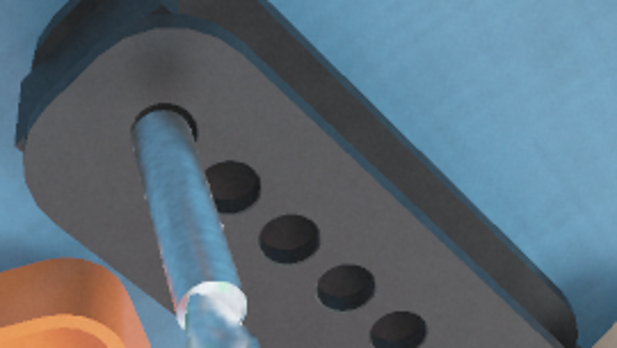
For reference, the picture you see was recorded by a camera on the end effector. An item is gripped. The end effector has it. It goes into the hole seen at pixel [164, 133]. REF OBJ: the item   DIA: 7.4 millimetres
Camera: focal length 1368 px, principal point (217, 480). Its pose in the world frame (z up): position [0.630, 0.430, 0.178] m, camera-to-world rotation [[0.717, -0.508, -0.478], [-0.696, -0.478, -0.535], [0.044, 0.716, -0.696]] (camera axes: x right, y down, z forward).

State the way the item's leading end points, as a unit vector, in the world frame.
[-0.12, 0.07, -0.99]
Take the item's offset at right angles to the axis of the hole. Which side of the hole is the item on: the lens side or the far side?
the lens side
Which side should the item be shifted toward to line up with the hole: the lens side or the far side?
the far side
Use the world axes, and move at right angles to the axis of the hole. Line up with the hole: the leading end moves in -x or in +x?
-x
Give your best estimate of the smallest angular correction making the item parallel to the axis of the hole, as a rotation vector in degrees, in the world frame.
[-4, -7, 0]
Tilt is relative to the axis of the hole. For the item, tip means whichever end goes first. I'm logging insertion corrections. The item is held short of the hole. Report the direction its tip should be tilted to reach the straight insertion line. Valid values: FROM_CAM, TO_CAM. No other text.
TO_CAM
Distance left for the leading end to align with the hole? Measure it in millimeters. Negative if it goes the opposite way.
-0.5
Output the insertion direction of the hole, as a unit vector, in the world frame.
[0.00, 0.00, -1.00]
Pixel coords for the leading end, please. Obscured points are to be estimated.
(160, 135)
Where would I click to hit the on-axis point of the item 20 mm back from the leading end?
(187, 225)
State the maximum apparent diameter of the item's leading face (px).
48
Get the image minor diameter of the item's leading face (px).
43
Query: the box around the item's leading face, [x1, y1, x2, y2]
[136, 113, 184, 156]
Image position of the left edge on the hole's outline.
(132, 134)
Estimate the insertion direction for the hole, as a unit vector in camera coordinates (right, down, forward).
[-0.04, -0.72, 0.70]
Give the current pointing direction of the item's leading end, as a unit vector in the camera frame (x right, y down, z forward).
[-0.18, -0.68, 0.71]
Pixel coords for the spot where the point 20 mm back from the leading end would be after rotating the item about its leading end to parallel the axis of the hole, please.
(163, 232)
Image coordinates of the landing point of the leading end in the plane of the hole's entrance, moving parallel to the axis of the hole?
(159, 101)
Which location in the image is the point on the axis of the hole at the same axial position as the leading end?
(165, 167)
